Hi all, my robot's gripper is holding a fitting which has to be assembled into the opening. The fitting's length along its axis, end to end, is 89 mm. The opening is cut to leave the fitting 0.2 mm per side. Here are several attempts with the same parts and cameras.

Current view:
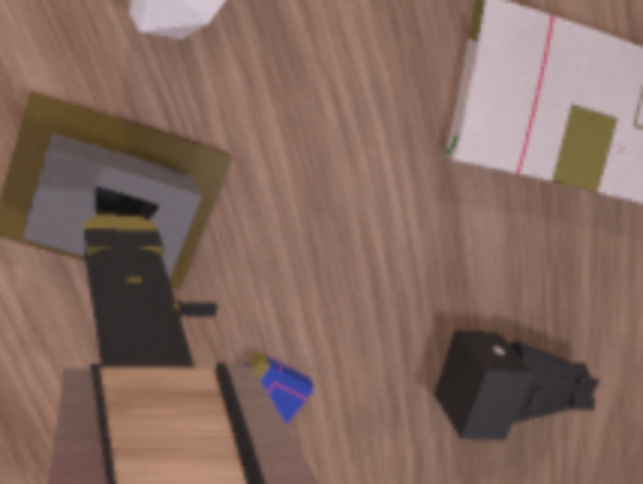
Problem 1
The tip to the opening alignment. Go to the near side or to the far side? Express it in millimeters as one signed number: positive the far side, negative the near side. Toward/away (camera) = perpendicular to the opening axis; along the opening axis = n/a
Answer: 4

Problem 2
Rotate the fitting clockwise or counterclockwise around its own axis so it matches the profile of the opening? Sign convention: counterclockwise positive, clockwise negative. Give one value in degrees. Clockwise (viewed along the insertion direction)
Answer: -14

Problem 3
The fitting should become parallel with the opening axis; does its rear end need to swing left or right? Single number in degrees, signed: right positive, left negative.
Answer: -4

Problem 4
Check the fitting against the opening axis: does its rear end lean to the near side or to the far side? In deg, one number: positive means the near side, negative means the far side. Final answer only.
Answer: -11

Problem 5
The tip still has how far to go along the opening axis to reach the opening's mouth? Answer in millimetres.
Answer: 20 mm

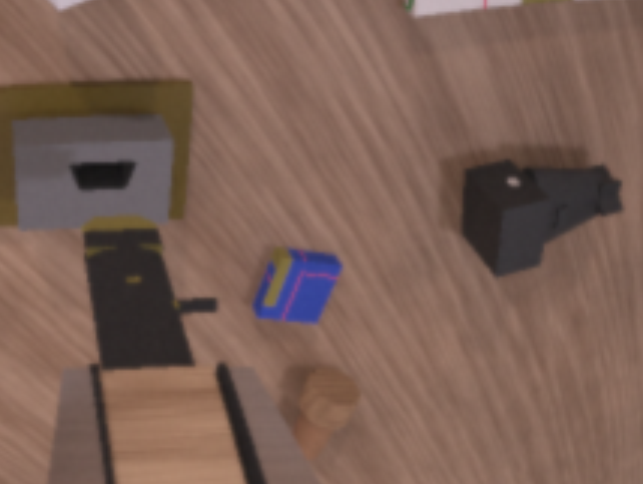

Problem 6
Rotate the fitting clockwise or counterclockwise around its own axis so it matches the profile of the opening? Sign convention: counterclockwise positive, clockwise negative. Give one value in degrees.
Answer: 0

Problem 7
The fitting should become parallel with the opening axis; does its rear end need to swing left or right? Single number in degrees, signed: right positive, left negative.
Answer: 0

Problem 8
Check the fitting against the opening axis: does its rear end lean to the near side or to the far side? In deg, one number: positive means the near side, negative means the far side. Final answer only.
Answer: 0

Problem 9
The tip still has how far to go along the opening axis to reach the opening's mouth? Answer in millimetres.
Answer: 26 mm
